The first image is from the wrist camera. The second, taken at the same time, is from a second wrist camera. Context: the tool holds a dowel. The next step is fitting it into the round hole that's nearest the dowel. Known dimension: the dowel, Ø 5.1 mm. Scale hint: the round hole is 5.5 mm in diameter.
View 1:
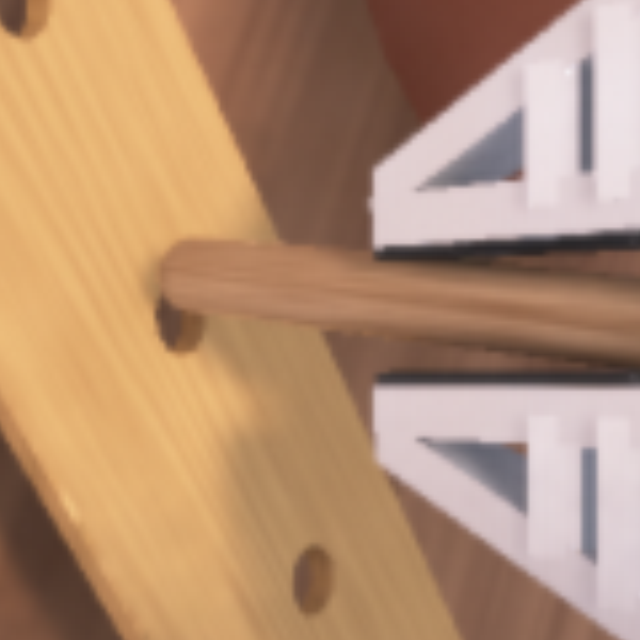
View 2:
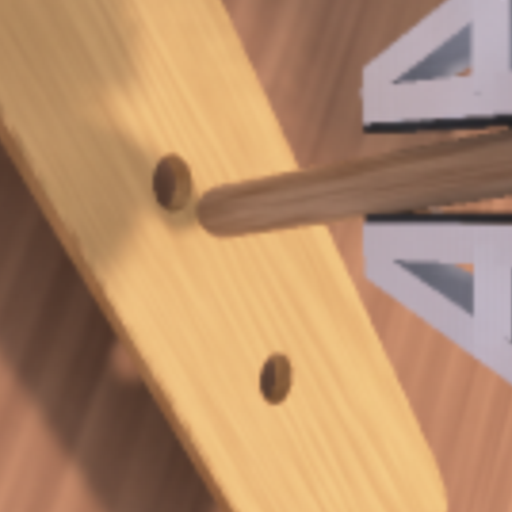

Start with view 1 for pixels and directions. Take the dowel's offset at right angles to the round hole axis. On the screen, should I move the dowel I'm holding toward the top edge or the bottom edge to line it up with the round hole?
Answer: bottom
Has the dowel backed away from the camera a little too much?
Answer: No
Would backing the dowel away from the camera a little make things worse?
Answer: No
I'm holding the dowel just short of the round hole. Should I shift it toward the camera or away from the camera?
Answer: I should shift it away from the camera.
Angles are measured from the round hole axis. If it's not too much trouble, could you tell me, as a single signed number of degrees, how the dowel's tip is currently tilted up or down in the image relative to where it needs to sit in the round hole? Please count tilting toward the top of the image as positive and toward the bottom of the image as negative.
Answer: +7°
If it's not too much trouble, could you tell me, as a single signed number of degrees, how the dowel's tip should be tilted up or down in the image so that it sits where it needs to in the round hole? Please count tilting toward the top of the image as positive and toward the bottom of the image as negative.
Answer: -7°
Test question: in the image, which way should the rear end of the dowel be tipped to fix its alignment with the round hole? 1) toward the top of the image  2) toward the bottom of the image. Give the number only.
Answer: 1
